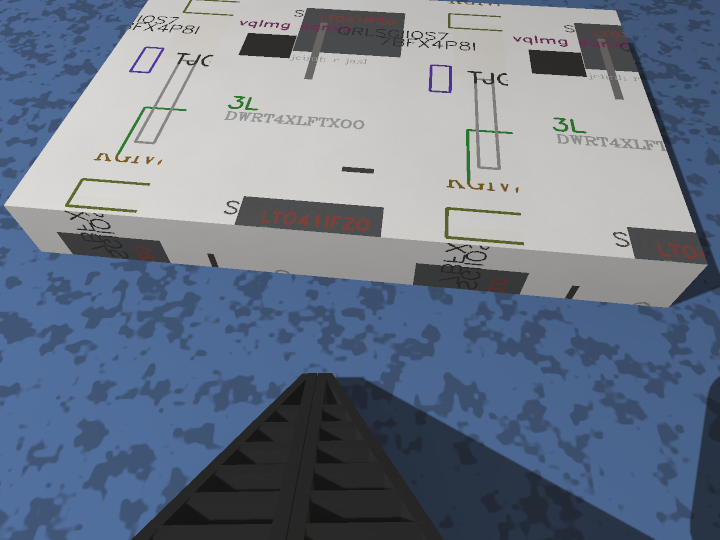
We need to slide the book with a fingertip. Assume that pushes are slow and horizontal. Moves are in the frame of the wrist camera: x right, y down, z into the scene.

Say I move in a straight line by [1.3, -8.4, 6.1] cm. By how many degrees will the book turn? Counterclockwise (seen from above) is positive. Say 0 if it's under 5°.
0

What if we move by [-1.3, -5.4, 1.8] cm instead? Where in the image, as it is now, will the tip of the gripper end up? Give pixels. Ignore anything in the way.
[280, 188]

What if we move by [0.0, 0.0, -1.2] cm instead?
[313, 402]

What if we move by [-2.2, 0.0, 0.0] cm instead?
[233, 390]
